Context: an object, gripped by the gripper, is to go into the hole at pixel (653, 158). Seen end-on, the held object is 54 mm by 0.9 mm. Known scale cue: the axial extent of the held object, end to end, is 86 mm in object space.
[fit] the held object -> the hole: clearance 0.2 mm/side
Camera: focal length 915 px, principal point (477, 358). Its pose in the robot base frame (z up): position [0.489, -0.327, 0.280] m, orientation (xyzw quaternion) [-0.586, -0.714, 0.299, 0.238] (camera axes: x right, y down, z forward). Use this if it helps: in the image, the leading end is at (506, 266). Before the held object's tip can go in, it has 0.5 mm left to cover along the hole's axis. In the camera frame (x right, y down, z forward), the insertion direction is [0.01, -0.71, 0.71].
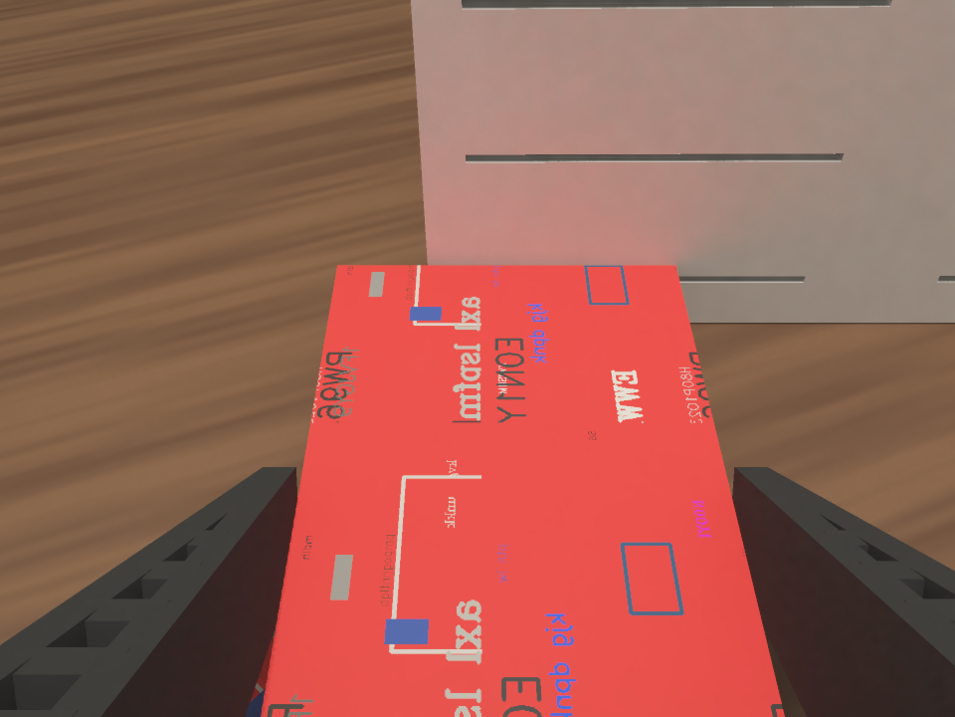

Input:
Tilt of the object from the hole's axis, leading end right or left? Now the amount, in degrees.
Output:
Left, 0.7 deg

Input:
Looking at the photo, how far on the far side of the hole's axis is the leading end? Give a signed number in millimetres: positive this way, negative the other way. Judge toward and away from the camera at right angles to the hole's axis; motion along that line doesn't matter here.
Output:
16

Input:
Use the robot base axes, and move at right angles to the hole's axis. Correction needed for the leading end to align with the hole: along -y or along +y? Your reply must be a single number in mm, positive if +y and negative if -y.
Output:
21

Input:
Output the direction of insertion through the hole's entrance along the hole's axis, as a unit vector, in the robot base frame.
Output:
[-0.98, -0.19, 0.00]

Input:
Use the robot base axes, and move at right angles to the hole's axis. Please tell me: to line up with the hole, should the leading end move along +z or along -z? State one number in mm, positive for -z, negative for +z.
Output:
-20
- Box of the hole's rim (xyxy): [472, 153, 837, 162]
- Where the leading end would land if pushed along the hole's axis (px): (506, 264)
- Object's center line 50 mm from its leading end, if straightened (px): (511, 528)
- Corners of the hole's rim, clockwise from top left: (472, 154), (837, 153), (834, 161), (472, 162)
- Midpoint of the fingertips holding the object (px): (514, 511)
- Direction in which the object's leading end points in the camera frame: [0.00, -0.71, 0.71]

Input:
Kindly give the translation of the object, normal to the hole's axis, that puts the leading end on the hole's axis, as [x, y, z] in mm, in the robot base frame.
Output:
[-3.9, 20.7, 19.8]

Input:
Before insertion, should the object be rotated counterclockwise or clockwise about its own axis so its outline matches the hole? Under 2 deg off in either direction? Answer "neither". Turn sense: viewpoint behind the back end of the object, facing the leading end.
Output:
neither

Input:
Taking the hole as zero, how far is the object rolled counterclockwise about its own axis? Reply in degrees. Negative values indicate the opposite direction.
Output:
-0.6

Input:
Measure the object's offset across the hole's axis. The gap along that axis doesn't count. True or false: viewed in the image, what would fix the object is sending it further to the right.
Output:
True
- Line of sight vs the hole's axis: 34.0 deg

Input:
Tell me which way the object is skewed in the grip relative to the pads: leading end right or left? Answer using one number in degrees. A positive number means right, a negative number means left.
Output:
0.0
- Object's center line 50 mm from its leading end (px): (515, 528)

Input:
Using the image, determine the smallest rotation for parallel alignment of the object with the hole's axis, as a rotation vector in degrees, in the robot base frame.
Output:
[0, 0, -1]
